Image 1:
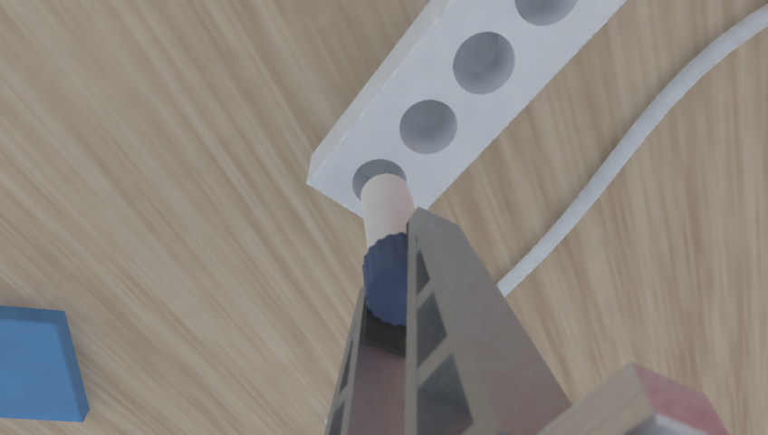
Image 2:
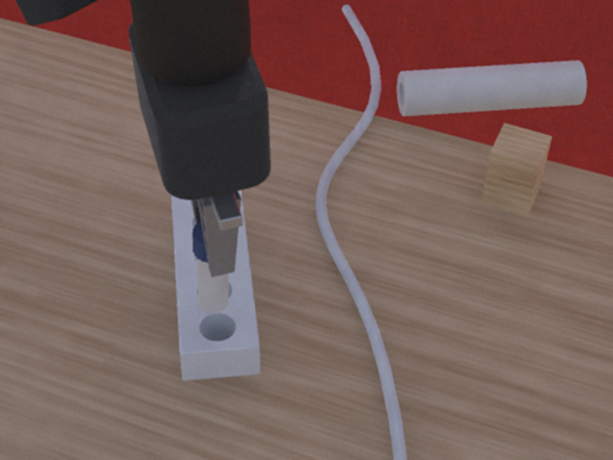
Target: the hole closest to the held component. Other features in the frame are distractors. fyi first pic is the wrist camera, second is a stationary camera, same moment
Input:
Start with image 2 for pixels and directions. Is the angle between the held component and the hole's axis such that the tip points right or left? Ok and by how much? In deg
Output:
Left, 2°

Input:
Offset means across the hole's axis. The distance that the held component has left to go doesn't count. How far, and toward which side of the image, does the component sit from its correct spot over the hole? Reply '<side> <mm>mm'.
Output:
left 1.5mm

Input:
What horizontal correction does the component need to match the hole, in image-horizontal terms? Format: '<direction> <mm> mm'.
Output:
right 1.5 mm

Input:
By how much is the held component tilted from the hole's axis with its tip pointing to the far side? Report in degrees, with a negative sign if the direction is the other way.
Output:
-3

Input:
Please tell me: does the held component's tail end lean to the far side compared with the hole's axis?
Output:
Yes

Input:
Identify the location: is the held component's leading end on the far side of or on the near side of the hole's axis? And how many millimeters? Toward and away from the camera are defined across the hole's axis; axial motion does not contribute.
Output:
Far side, 3.8 mm
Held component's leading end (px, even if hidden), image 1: [385, 194]
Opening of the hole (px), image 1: [379, 183]
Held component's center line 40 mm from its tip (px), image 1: [403, 278]
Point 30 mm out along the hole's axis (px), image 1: [383, 237]
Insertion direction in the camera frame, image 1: [-0.04, -0.54, 0.84]
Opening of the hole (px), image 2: [217, 327]
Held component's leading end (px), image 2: [213, 303]
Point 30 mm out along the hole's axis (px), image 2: [215, 285]
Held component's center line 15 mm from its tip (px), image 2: [213, 280]
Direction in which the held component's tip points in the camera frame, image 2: [-0.06, 0.74, 0.67]
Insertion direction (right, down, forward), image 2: [-0.03, 0.70, 0.71]
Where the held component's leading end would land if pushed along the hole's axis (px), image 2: [214, 321]
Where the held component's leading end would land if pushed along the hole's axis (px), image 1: [383, 173]

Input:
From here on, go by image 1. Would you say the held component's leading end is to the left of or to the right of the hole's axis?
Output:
Right
